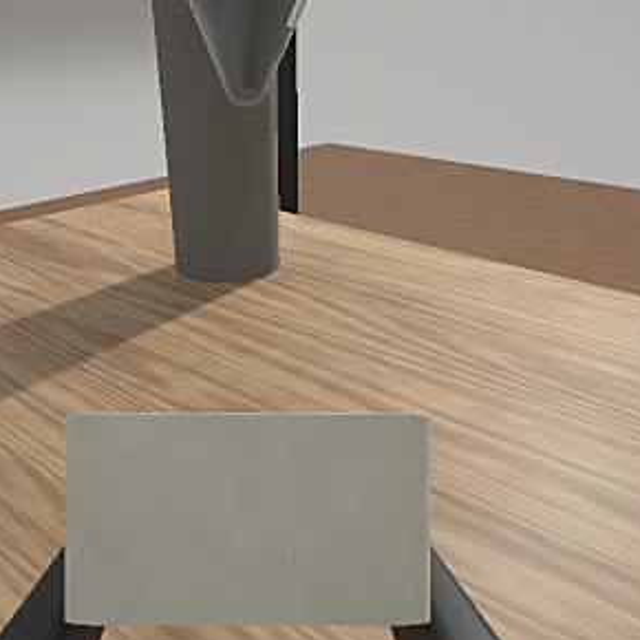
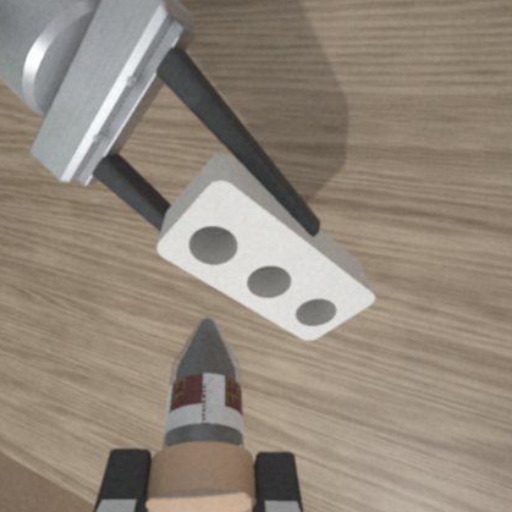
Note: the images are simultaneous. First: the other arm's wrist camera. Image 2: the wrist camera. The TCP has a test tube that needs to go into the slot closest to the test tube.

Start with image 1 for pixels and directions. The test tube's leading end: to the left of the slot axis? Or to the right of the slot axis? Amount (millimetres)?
left, 4.6 mm
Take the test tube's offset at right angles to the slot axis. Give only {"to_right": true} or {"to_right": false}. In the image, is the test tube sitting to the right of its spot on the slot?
{"to_right": false}
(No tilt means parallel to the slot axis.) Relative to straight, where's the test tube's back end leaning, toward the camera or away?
It's leaning away from the camera.
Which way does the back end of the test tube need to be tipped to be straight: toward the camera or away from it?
The back end needs to be tipped toward the camera.
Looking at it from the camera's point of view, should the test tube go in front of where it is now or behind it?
behind
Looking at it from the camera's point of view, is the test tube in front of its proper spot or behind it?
front
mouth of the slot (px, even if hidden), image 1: [276, 430]
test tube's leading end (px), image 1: [246, 97]
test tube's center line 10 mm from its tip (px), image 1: [246, 32]
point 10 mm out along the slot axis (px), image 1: [276, 366]
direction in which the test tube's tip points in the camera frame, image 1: [-0.01, 1.00, -0.04]
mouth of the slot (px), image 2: [213, 246]
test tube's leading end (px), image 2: [207, 320]
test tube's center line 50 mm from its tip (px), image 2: [202, 488]
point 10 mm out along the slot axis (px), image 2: [212, 259]
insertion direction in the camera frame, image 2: [-0.02, -0.65, 0.76]
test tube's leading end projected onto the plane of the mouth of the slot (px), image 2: [213, 236]
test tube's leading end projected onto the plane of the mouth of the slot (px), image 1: [246, 427]
